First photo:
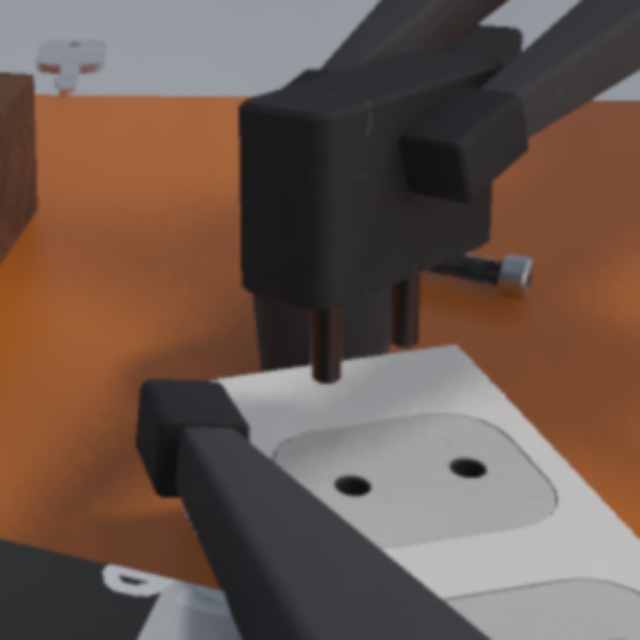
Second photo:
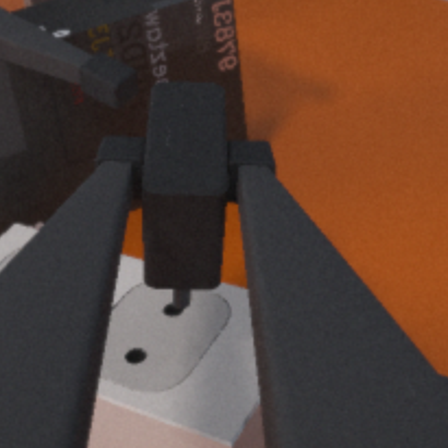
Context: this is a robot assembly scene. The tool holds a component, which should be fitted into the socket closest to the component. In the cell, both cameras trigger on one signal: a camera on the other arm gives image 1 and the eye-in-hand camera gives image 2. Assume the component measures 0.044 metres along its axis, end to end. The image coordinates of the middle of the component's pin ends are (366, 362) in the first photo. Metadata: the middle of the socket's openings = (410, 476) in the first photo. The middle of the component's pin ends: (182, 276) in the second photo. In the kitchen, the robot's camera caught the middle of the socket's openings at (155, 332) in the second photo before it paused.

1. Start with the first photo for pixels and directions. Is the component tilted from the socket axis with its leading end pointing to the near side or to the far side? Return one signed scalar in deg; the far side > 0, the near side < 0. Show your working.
If it were straight, the component would be seen about 59° from end-on
It's seen about 68° from end-on
Its back end leans 68 - 59 = 9° to the far side, so its leading end points to the near side
Final answer: -9
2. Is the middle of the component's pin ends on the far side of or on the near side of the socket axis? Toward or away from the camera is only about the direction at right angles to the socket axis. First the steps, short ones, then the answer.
The first photo: leading end at (366, 362), socket at (410, 476)
The second photo: leading end at (182, 276), socket at (155, 332)
Let g be the gap along the axis, d the offset away from the first photo's camera, and s the offset to the right in the first photo
s ≈ -8.4 mm
In the first photo it looks 16.8 mm out along the axis: 0.82 g + 0.58 d + 0.01 s = 16.8
In the second photo it looks 12.4 mm out along the axis: 0.73 g - 0.63 d - 0.27 s = 12.4
Solving: g = 17.6 mm, d = 4.3 mm
Final answer: Far side
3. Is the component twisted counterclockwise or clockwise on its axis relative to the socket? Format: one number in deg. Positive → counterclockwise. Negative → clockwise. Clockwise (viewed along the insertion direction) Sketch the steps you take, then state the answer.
Across its leading end, its midline runs from (355, 358) to (377, 365)
Matched to the socket, that would run from (360, 357) to (372, 366)
So it's rolled about 29° counterclockwise
Final answer: +29
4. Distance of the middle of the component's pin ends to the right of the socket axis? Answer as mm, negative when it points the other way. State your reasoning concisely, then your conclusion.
Leading end at (366, 362), socket at (410, 476)
Gap along the axis ≈ 17.7 mm
Pushed straight in, it lands at (357, 455)
Its miss has a component of 55.4 px left
Scale that way ≈ 6.6 px/mm
Offset = 55.4 / 6.6 = 8.4 mm
Final answer: -8.4
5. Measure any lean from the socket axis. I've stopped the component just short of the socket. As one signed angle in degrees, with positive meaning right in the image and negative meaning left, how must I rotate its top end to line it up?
4°
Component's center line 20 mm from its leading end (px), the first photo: (368, 239)
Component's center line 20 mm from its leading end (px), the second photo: (184, 216)
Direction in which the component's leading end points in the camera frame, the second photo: [-0.03, 0.82, 0.57]
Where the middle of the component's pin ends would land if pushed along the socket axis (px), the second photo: (190, 326)
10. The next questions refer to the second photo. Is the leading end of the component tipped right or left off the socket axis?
Left
